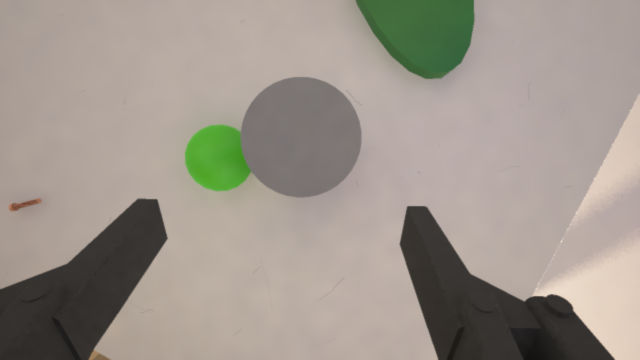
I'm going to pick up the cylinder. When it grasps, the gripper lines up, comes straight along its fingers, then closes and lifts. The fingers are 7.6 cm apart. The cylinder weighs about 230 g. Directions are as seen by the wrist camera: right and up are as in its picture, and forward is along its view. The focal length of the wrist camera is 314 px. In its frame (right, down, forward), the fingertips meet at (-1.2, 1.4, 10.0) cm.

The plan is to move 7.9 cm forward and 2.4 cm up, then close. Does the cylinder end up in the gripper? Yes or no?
Yes

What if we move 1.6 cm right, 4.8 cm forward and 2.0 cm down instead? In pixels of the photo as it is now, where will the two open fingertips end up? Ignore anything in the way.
(248, 249) and (409, 253)

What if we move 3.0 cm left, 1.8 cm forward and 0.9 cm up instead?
(107, 190) and (311, 196)
